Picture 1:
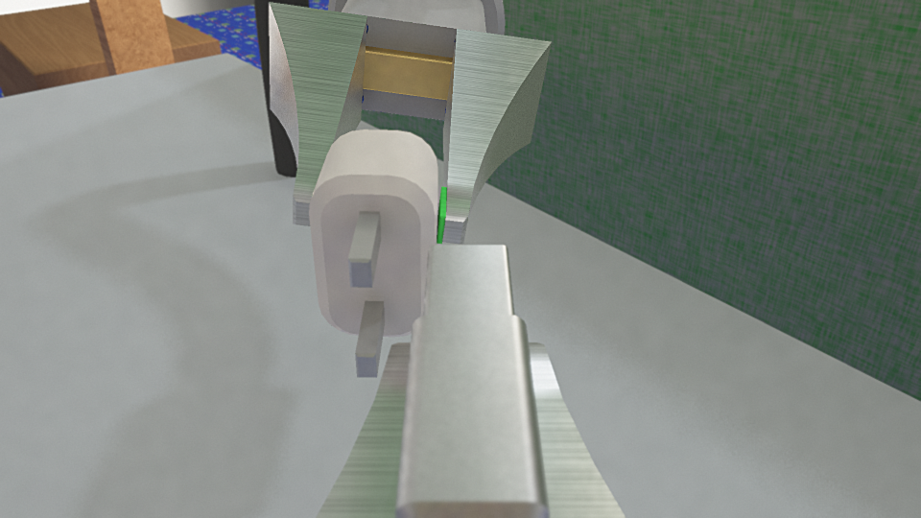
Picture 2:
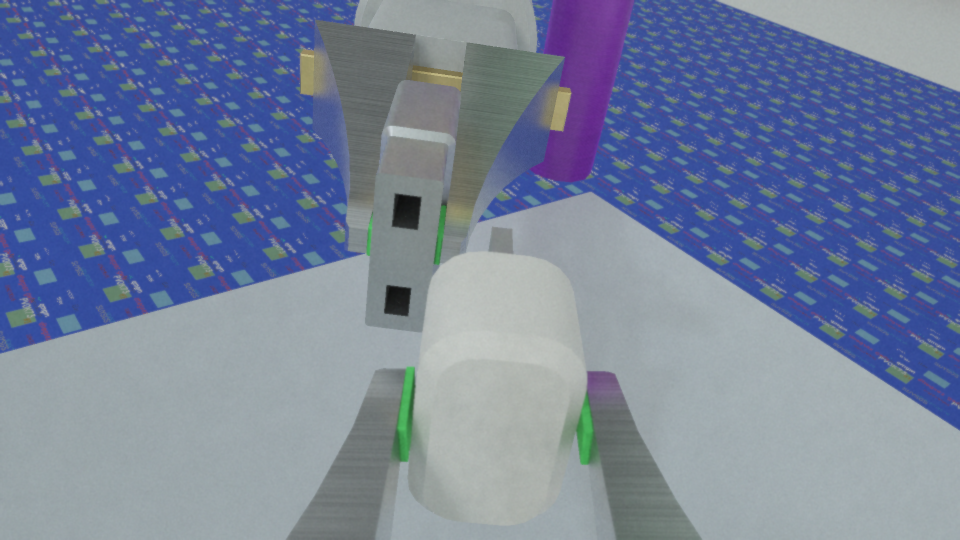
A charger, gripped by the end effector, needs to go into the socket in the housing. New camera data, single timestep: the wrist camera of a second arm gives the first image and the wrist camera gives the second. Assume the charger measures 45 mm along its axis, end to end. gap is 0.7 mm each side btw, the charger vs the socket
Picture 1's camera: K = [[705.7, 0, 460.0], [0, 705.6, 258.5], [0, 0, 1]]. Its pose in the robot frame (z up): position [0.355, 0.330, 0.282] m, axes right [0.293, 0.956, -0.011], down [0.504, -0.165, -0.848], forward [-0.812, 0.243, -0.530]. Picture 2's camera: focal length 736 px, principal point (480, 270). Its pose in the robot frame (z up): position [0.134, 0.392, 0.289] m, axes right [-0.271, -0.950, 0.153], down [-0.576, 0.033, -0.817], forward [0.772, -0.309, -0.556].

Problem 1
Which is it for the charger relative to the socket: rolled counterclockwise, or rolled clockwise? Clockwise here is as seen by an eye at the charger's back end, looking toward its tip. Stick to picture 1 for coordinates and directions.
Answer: Counterclockwise
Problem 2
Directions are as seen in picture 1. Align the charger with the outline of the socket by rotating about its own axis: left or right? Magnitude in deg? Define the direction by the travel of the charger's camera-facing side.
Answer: 2 degrees left
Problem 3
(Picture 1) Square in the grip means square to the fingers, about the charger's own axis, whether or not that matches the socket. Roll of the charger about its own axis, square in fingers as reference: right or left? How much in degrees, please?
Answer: 6 degrees left
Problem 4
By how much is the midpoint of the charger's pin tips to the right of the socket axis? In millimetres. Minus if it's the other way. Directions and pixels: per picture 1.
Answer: -19
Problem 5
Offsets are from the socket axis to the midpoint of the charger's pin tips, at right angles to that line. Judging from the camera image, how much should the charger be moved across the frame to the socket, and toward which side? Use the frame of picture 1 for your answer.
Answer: 19 mm toward the right
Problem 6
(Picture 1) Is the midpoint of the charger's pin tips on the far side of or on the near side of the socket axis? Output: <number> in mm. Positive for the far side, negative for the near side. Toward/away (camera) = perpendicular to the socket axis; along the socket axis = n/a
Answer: 3
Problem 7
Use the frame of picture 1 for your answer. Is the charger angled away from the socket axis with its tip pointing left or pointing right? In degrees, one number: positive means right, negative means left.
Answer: 0
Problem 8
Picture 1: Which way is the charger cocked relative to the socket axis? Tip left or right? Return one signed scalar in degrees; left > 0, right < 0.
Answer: 0
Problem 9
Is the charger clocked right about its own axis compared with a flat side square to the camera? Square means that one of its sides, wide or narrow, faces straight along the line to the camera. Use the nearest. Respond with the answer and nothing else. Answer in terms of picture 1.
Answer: No
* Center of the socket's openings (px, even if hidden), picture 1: (467, 333)
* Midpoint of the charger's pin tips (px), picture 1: (363, 323)
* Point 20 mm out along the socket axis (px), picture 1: (466, 270)
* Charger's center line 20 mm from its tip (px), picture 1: (374, 263)
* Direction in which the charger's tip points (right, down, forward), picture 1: [0.00, 0.55, -0.83]
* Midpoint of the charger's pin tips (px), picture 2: (493, 285)
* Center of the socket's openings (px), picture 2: (401, 258)
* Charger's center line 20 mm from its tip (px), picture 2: (492, 346)
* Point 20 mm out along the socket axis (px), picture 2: (390, 314)
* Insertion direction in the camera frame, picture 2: [0.02, -0.54, 0.84]
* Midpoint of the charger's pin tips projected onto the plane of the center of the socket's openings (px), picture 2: (493, 274)
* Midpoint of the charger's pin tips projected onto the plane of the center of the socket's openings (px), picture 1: (360, 338)
